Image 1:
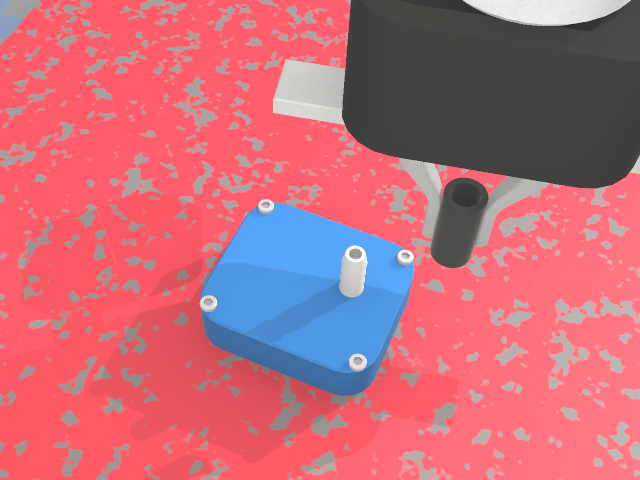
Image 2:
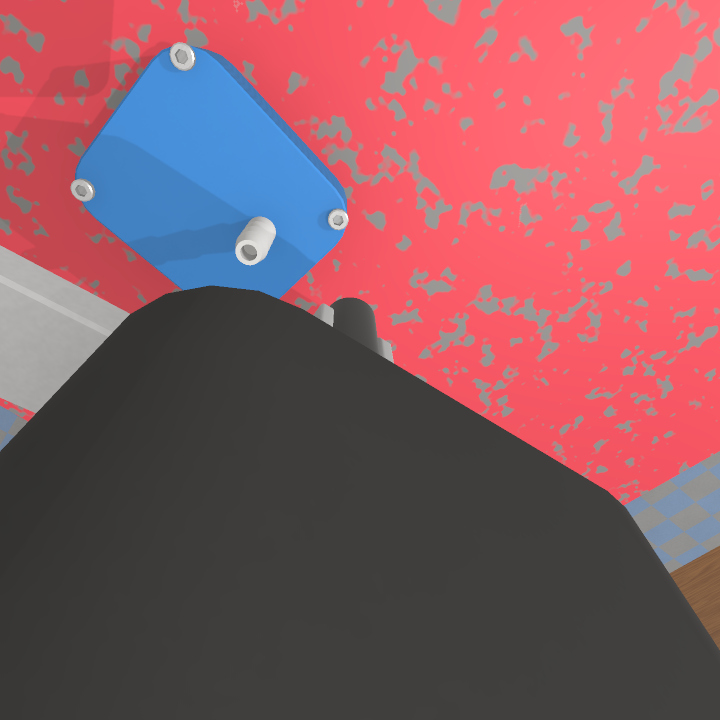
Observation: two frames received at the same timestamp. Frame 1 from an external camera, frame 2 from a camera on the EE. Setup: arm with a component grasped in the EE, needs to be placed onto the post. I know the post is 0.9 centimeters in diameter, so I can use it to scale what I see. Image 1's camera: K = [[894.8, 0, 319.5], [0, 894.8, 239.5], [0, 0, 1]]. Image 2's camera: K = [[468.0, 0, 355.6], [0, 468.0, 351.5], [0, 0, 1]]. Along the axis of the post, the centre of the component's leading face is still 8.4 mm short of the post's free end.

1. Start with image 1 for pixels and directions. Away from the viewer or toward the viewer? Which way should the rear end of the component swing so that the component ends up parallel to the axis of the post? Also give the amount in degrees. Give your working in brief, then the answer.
If it were straight, the component would be seen about 36° from end-on
It's seen about 36° from end-on
Its rear end leans 36 - 36 = 0°
=> 0°
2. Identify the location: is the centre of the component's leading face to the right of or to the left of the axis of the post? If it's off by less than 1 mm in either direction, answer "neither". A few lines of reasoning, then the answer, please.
Leading end at (450, 251), post at (355, 253)
Gap along the axis ≈ 8.4 mm
Pushed straight on, it lands at (446, 265)
Its miss has a component of 91.8 px to the right
Scale that way ≈ 2.94 px/mm
Offset = 91.8 / 2.94 = 31.2 mm
=> Right
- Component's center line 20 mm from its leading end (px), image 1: (460, 215)
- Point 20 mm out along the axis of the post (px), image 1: (359, 218)
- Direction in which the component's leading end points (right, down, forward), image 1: [-0.04, 0.58, 0.81]
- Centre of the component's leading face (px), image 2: (349, 320)
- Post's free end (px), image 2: (248, 252)
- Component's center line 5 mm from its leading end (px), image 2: (349, 329)
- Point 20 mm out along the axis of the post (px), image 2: (232, 279)
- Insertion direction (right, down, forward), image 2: [-0.02, -0.50, 0.87]
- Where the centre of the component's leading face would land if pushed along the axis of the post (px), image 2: (349, 307)
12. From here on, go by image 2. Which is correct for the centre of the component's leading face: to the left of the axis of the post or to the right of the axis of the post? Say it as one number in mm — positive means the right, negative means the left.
30.2
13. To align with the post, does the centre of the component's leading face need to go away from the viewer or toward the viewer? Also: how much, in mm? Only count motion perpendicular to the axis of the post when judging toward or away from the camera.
8.3 mm toward
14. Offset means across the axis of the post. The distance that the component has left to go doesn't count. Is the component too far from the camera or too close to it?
Too far from the camera, by 8.3 mm.
